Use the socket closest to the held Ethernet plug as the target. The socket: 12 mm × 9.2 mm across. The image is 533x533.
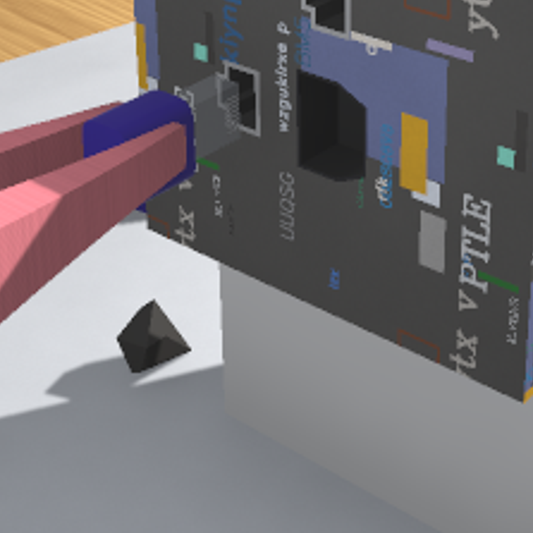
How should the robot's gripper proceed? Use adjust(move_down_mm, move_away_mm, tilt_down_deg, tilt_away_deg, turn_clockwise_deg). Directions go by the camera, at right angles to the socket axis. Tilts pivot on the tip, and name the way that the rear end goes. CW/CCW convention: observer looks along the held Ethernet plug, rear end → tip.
adjust(0.0, 0.0, 0, 0, 0)
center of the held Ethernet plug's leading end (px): (227, 105)
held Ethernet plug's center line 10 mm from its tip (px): (192, 123)
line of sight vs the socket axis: 48.5°
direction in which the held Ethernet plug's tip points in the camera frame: [0.67, -0.31, 0.67]
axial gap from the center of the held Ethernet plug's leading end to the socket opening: 4.2 mm
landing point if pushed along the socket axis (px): (242, 98)
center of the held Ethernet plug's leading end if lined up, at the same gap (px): (227, 105)
